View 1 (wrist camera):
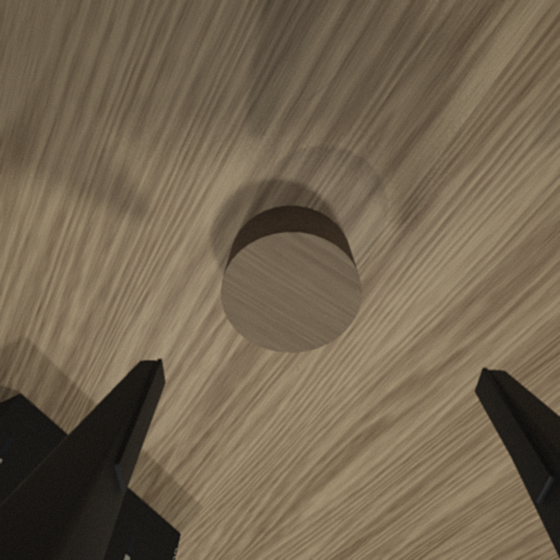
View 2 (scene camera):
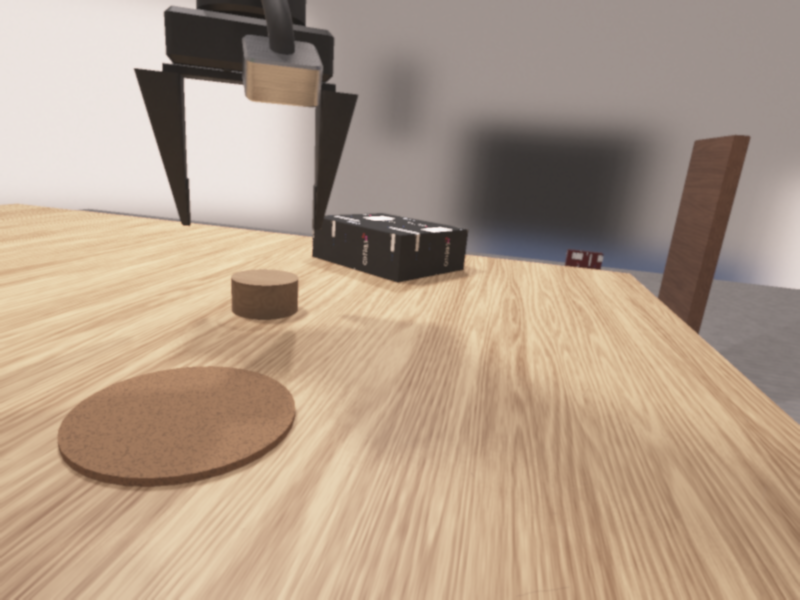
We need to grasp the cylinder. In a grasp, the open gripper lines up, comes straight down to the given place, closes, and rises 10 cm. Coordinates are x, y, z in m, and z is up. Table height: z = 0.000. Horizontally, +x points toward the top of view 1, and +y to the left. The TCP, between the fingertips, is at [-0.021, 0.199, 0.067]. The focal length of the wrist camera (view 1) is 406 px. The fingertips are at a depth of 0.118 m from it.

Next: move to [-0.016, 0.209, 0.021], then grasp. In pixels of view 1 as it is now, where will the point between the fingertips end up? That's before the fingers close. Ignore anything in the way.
[288, 282]

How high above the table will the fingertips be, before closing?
0.021 m

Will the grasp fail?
No
